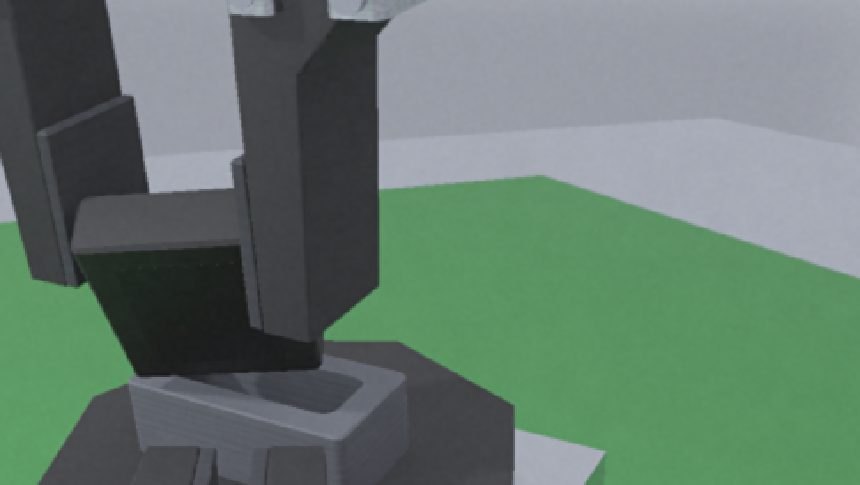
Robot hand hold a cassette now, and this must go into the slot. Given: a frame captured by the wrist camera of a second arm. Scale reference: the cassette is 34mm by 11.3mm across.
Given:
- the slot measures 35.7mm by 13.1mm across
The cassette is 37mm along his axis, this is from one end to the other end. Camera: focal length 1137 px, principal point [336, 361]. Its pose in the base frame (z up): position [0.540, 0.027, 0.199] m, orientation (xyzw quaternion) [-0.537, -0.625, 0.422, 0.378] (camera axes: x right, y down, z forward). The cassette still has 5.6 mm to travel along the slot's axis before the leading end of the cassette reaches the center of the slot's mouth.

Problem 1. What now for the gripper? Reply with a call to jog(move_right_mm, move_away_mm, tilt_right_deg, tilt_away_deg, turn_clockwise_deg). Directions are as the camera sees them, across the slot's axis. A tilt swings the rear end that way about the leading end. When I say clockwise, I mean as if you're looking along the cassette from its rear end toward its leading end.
jog(5.5, -1.6, 7, 27, 27)
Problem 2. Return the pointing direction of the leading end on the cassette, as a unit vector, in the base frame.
[-0.60, 0.06, -0.80]
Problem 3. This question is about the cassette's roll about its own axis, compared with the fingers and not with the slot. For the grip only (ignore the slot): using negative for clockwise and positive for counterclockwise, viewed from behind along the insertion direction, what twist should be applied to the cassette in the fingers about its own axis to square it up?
-24°
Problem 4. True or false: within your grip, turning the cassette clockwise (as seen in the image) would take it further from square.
False
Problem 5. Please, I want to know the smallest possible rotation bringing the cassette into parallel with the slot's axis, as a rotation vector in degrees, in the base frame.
[0, -28, -2]
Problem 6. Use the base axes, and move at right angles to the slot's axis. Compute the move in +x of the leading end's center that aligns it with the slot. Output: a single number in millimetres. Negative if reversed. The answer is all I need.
0.2
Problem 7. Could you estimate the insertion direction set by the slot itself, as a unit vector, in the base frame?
[-0.16, 0.07, -0.98]
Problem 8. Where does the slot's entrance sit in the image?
[264, 376]
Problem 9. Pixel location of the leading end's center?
[230, 349]
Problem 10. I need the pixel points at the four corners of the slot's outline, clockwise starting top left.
[164, 373], [207, 341], [368, 380], [329, 416]
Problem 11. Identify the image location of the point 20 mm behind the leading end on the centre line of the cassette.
[205, 283]
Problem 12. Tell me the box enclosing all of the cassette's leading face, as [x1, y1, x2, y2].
[138, 321, 321, 376]
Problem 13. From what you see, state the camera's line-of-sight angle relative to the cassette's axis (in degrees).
35
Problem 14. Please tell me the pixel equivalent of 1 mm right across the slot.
5.5
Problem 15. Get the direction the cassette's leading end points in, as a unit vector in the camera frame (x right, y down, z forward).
[0.13, 0.53, 0.84]
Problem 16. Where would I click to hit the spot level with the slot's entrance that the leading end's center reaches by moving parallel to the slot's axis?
[234, 376]
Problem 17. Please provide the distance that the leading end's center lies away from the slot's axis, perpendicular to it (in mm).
5.7
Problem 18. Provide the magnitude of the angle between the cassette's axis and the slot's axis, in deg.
28
